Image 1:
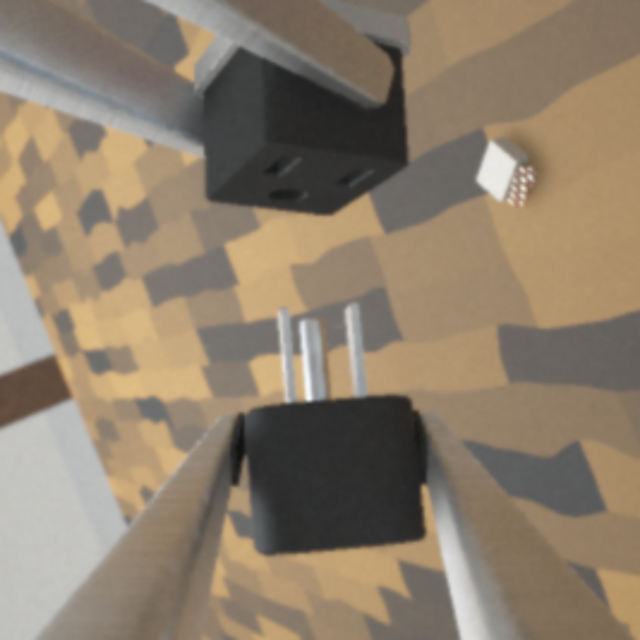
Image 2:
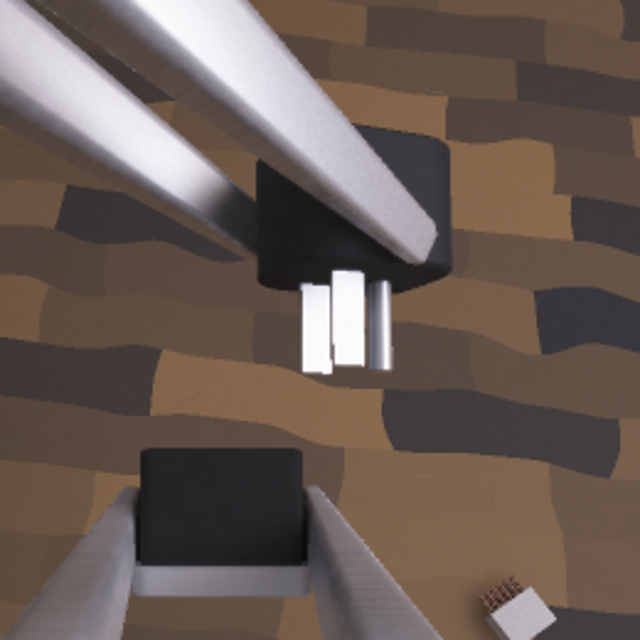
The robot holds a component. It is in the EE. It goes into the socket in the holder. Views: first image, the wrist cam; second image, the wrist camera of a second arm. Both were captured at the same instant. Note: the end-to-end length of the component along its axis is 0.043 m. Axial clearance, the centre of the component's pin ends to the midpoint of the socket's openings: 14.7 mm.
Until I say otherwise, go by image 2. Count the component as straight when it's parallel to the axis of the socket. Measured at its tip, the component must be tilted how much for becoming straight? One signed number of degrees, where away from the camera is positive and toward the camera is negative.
+3°

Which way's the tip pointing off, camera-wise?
Toward the camera.

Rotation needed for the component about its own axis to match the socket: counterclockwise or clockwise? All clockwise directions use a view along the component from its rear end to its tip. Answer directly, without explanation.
clockwise

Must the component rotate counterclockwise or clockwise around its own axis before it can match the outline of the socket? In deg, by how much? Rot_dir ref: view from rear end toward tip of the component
clockwise, 22°

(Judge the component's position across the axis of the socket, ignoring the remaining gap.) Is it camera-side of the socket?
No.

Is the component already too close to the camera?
No

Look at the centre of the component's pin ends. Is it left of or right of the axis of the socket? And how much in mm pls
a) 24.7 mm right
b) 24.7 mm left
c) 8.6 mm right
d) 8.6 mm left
a

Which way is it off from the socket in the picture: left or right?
Right

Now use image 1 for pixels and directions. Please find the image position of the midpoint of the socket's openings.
[303, 183]

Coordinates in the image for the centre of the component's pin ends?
[315, 313]

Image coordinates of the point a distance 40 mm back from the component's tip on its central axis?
[334, 526]

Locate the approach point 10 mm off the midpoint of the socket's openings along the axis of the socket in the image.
[305, 243]

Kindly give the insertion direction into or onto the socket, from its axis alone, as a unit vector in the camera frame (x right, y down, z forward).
[-0.04, -0.98, 0.18]

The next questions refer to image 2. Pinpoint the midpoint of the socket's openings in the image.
[221, 448]

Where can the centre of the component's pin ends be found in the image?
[354, 371]

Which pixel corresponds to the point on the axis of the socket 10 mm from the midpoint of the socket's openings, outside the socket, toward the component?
[221, 392]

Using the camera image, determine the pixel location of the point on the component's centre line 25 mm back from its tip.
[352, 245]

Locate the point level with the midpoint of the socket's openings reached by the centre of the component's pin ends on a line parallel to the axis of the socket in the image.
[354, 447]

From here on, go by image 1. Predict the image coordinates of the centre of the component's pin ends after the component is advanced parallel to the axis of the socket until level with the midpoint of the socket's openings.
[311, 239]

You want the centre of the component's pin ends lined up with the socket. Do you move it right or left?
left

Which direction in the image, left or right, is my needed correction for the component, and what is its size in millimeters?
Left, 1.1 mm
